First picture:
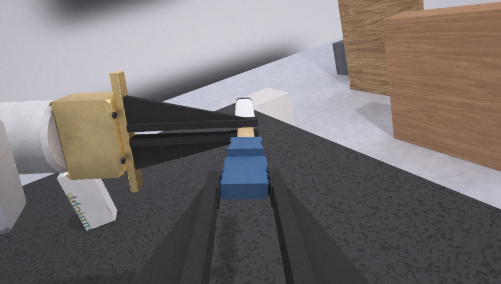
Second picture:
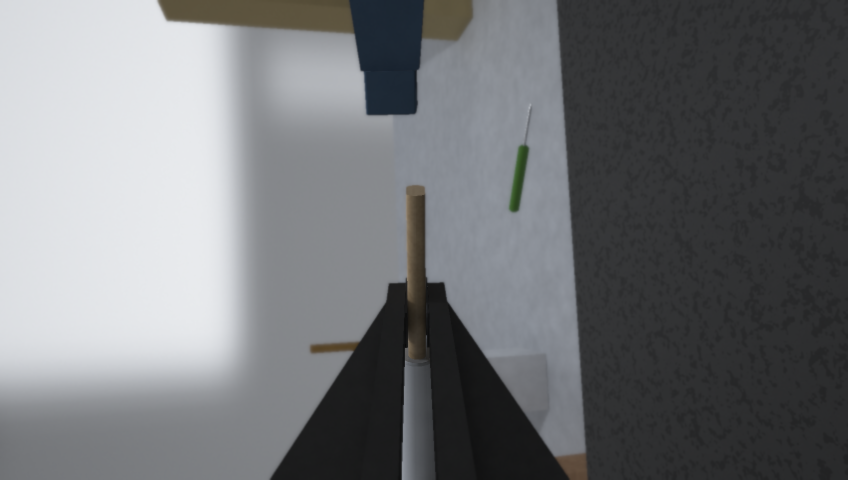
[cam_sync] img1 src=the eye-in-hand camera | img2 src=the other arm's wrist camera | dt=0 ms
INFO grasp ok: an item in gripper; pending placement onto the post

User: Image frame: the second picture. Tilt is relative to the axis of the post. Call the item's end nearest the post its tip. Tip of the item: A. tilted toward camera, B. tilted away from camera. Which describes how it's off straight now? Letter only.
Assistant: B

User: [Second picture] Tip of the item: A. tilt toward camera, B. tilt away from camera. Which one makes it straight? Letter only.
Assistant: A

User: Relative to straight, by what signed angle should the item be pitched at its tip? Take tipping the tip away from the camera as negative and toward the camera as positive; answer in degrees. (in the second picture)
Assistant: +2°

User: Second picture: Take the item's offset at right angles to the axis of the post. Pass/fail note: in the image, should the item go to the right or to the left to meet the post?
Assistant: To the right

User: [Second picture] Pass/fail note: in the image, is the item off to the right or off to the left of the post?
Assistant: Off to the left

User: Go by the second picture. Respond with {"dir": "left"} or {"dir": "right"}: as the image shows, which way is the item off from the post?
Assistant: {"dir": "left"}
